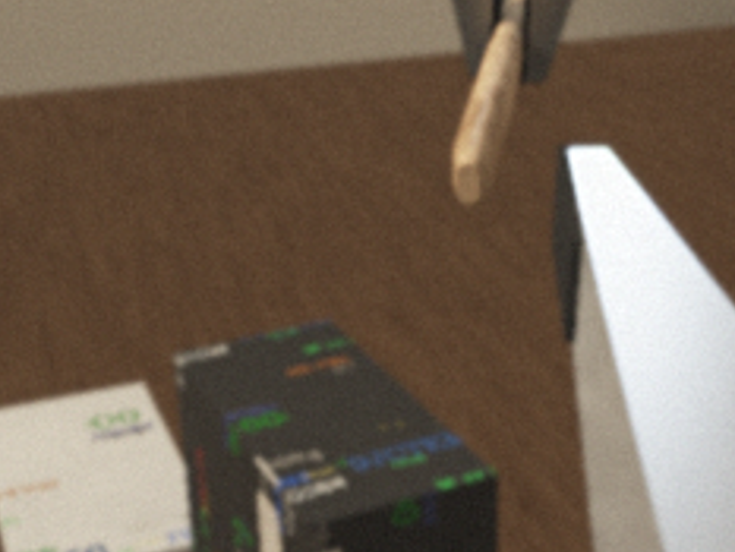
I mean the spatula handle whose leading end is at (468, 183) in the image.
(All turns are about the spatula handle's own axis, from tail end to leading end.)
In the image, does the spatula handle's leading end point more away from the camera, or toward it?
Toward
